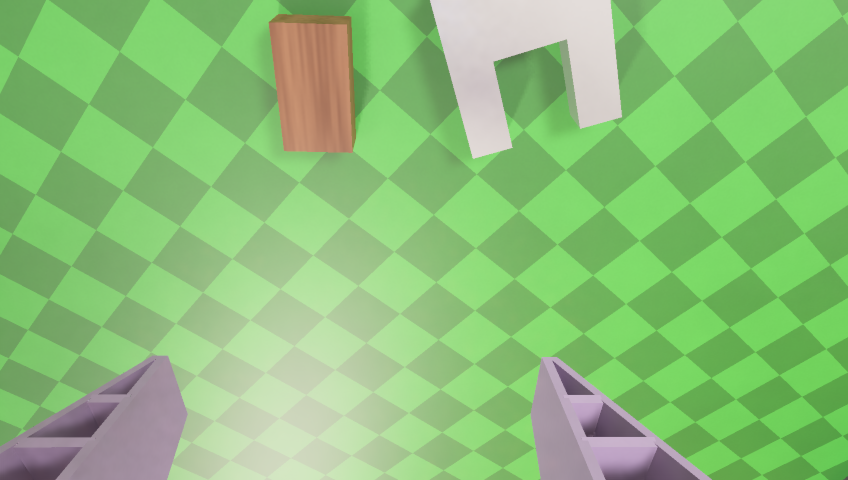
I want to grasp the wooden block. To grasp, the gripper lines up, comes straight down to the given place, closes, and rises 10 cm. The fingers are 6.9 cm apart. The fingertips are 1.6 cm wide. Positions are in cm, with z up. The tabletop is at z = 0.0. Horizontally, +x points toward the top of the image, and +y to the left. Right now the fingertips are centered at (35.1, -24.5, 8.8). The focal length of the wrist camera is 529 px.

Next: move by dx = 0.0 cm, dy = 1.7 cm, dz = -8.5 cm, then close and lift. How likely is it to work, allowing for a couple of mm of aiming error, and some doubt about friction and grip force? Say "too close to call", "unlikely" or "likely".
unlikely

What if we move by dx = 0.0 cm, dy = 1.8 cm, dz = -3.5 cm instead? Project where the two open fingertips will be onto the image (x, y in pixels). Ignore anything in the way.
(158, 276) and (436, 278)

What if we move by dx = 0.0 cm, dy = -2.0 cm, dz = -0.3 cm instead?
(285, 374) and (632, 375)

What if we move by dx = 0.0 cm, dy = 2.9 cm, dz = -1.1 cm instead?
(60, 345) and (390, 347)

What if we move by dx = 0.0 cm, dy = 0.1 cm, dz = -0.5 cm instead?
(182, 365) and (524, 366)
